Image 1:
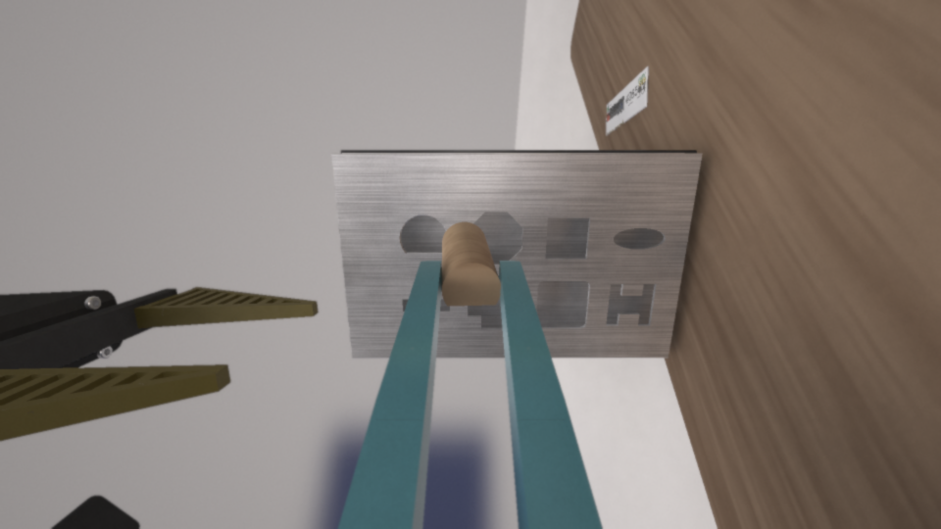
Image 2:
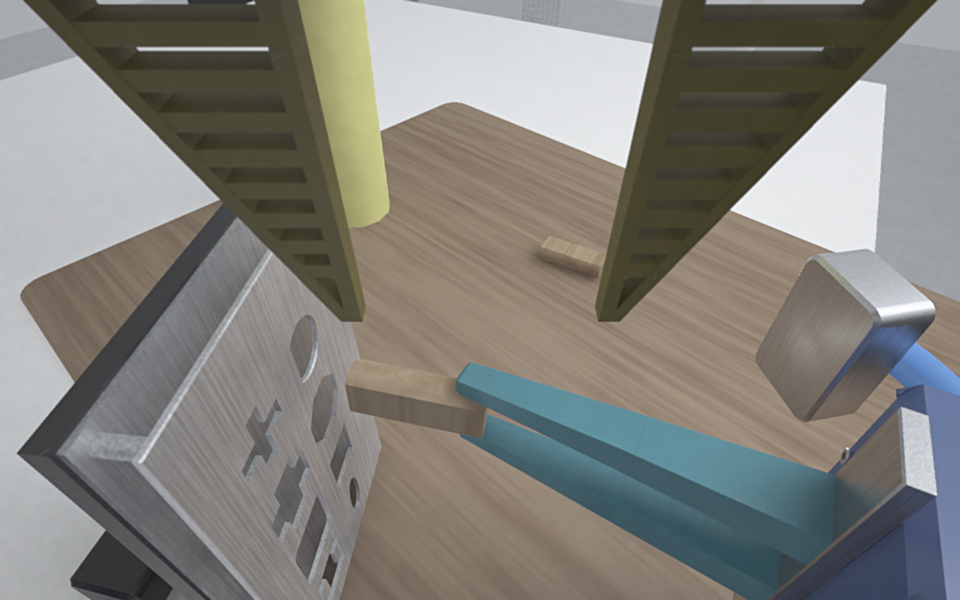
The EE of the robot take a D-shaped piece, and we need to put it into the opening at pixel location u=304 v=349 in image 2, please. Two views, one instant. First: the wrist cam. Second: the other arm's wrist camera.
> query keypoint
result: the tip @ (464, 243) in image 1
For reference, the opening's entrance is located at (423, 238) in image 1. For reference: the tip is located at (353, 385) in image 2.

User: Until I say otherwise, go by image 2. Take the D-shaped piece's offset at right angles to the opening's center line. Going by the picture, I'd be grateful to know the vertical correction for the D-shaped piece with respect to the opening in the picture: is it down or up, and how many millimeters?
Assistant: Up, 10.6 mm
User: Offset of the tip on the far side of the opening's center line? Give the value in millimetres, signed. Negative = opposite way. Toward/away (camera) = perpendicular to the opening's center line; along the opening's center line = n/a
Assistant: 15.5
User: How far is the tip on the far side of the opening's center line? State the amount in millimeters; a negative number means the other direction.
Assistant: 15.5
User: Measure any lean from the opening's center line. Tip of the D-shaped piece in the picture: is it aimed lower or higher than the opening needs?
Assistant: higher
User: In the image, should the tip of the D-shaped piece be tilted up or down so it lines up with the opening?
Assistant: down
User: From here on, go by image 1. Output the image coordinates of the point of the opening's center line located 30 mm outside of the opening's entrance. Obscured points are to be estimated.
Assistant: (414, 256)
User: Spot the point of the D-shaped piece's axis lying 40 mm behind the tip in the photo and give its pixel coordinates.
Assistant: (470, 281)
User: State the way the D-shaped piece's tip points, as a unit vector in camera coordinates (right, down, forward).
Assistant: [-0.07, -0.37, 0.93]
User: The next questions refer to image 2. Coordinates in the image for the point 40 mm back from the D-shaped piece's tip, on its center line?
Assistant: (466, 408)
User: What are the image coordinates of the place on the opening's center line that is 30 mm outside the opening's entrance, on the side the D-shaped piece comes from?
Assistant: (396, 356)
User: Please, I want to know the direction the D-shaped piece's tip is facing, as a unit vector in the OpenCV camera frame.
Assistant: [-0.98, -0.18, 0.09]
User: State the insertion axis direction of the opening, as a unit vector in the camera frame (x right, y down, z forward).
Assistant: [-0.99, -0.08, 0.08]
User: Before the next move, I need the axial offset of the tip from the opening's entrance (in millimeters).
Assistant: 12.5 mm
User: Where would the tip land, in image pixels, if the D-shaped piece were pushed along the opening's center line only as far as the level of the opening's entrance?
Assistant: (318, 382)
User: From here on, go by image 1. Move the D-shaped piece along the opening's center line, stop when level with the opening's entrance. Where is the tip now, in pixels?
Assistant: (464, 236)
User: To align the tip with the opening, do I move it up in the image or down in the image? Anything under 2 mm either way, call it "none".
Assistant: none
